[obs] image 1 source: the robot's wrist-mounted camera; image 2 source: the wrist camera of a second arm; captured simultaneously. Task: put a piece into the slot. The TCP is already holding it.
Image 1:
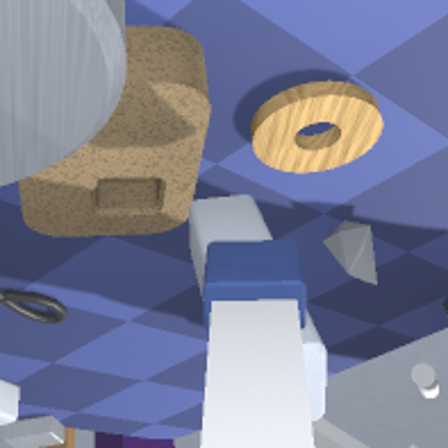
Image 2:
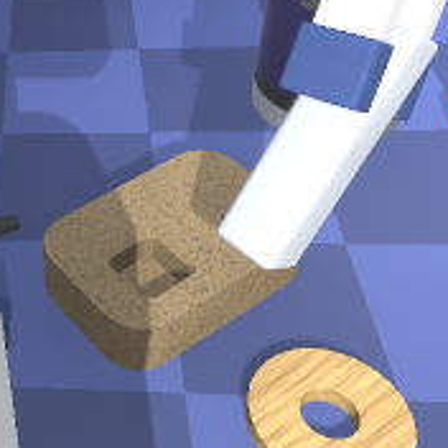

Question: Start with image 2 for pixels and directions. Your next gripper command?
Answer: Tilt the piece's rear end 21.0° left and 27.1° to the near side, pivoting on its tip. Twist it 4.9° clockwise, as seen from its rear end. Move the piece 24.6 mm left and 4.3 mm to the far side. Then guide it straight in.
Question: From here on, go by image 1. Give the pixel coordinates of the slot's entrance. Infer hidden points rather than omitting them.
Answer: (128, 197)
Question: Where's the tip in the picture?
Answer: (221, 225)
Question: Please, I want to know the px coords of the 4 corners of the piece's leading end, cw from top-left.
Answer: (191, 202), (249, 195), (251, 248), (194, 254)
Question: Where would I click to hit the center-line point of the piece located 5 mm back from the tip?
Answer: (225, 235)
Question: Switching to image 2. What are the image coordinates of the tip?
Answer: (253, 250)
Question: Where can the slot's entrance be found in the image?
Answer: (149, 263)
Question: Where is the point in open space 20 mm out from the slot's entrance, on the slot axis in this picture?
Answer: (153, 209)
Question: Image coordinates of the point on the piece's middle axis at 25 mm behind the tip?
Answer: (309, 162)
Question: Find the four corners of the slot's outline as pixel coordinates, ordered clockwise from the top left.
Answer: (104, 258), (151, 231), (194, 268), (146, 297)
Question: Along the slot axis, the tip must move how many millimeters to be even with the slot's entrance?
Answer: 16.2 mm
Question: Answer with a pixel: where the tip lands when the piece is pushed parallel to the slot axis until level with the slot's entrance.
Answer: (245, 293)
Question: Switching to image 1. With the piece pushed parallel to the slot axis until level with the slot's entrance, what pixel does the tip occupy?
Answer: (215, 169)
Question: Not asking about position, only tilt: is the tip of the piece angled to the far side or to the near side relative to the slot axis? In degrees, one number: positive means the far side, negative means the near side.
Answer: 33.5
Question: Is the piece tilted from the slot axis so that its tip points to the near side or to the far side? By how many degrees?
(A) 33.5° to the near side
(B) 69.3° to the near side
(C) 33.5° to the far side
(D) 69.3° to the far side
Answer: C
